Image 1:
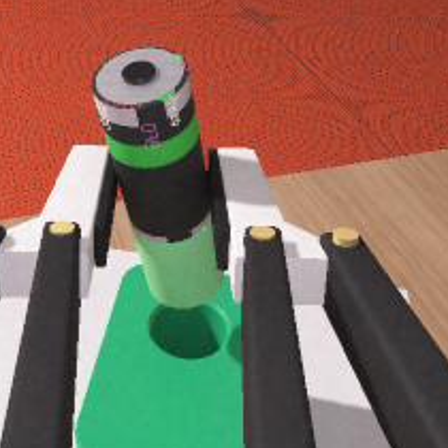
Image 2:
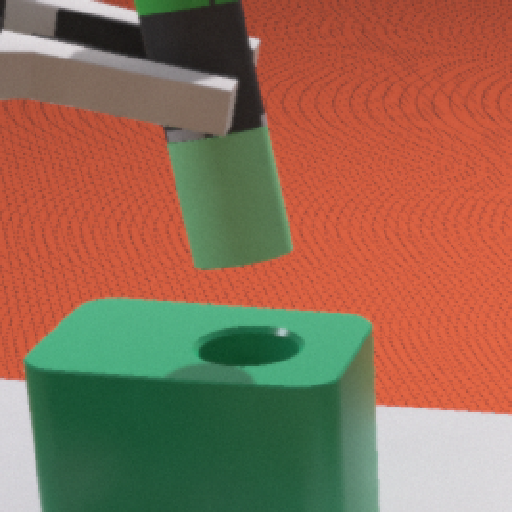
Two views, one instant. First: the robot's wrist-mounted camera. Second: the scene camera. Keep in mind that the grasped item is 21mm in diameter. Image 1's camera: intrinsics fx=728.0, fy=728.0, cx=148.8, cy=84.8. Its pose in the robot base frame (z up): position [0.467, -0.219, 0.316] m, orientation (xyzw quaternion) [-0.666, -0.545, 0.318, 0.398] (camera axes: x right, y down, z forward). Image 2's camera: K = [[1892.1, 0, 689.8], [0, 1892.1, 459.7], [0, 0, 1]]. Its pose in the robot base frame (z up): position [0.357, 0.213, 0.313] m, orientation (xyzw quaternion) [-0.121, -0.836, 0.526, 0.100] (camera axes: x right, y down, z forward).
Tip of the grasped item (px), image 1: (185, 275)
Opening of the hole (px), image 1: (189, 325)
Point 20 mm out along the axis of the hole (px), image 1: (192, 272)
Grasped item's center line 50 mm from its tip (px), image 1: (154, 142)
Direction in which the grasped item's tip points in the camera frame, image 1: [0.17, 0.77, 0.62]
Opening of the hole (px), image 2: (248, 345)
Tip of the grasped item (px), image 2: (244, 259)
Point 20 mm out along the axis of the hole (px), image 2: (243, 257)
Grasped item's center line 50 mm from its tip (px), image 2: (192, 21)
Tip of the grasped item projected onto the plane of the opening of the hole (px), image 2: (249, 342)
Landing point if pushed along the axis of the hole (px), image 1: (183, 325)

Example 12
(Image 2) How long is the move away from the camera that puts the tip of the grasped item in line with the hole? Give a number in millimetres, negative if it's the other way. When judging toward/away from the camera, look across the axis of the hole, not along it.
-2

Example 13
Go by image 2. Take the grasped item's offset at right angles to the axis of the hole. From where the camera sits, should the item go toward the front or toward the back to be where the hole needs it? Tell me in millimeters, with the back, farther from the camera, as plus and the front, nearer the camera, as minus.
-2 mm

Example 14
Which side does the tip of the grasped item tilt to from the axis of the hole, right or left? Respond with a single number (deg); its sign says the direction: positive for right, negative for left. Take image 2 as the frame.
8

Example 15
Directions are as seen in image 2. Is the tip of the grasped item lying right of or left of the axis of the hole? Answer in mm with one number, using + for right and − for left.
0

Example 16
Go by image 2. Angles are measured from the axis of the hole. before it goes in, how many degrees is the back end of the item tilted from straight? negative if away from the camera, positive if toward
-12°

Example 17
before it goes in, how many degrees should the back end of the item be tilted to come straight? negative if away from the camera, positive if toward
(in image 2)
+12°
